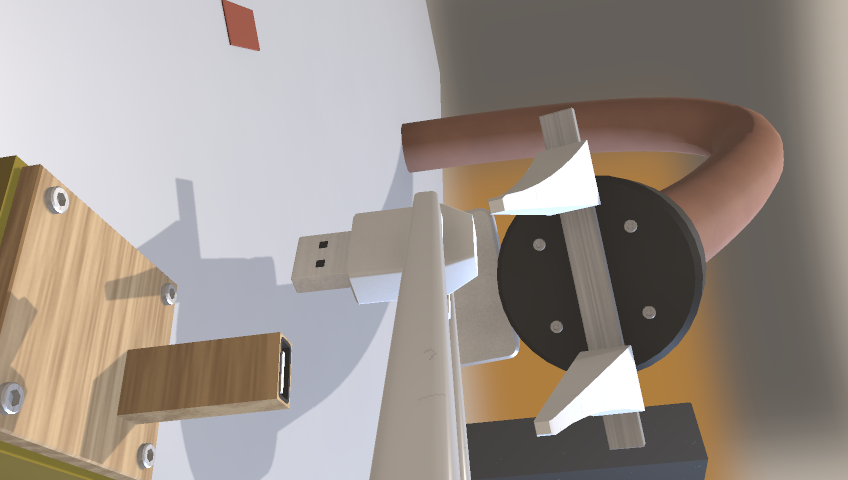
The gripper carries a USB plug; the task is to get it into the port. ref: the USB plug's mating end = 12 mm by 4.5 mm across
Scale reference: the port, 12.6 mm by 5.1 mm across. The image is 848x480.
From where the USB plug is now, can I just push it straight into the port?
No. Roll the USB plug 16° anticlockwise, as seen from its tail end. Shift the USB plug 22.2 mm toward the bottom of the picture and 17.2 mm further from the camera. Then guide it straight in.
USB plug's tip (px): [297, 264]
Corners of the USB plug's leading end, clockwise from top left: [298, 236], [305, 251], [297, 294], [290, 279]
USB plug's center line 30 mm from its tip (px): [442, 248]
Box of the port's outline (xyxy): [279, 340, 289, 400]
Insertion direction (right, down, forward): [-0.98, 0.13, 0.13]
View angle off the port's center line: 70°
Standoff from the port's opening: 11.1 mm
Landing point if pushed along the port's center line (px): [246, 271]
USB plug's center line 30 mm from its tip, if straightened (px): [442, 245]
